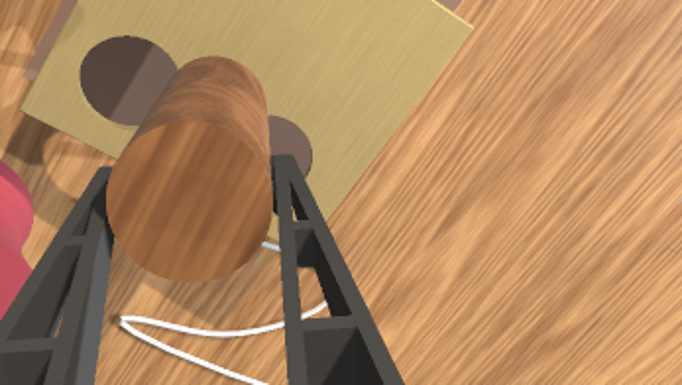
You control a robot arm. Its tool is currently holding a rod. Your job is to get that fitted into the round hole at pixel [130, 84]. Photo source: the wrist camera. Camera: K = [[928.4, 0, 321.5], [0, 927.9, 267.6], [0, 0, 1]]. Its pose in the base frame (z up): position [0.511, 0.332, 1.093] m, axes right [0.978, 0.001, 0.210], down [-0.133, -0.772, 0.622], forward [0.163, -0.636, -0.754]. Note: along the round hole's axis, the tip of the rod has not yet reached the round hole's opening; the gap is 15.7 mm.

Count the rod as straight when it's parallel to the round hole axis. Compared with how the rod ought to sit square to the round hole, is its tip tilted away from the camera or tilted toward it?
Away from the camera

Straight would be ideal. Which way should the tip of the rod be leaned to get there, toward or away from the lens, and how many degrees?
Toward the lens, 15.1°

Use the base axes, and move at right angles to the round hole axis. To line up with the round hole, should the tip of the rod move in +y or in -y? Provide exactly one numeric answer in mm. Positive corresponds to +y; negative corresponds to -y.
1.4

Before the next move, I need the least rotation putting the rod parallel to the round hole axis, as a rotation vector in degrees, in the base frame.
[16, 1, 2]

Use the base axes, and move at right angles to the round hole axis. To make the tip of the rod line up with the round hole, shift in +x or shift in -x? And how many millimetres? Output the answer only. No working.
-x, 23.5 mm

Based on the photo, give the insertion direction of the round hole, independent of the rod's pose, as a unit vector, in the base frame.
[0.12, -0.08, -0.99]

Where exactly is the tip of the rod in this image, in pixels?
[214, 109]

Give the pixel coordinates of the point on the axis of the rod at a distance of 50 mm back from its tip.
[205, 146]

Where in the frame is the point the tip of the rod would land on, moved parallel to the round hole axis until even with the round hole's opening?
[215, 85]

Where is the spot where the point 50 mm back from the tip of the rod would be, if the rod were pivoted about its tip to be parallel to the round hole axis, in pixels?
[214, 203]
